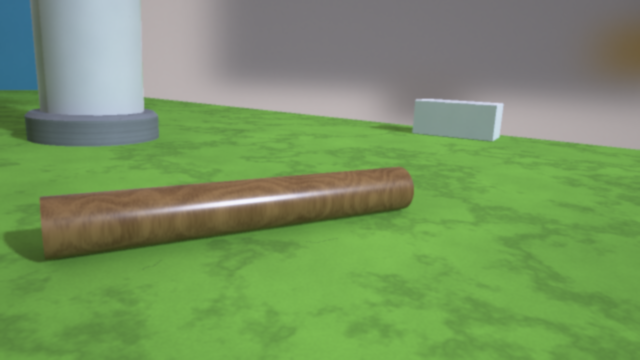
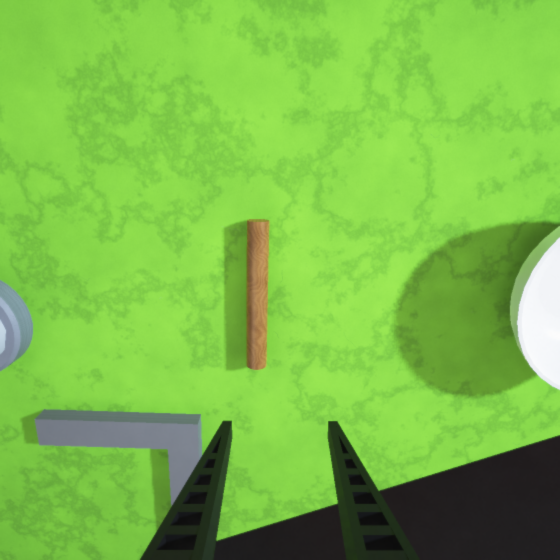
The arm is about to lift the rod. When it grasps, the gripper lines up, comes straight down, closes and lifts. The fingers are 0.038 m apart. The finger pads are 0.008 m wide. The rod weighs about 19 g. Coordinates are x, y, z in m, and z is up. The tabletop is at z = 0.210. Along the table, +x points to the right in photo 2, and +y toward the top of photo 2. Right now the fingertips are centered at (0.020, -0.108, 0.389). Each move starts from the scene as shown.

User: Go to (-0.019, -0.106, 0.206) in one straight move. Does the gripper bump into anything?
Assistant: Yes.

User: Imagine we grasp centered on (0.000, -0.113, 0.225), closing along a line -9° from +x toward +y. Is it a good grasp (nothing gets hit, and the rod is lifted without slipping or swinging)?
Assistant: No

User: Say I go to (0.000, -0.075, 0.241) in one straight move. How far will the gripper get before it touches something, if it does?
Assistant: All the way
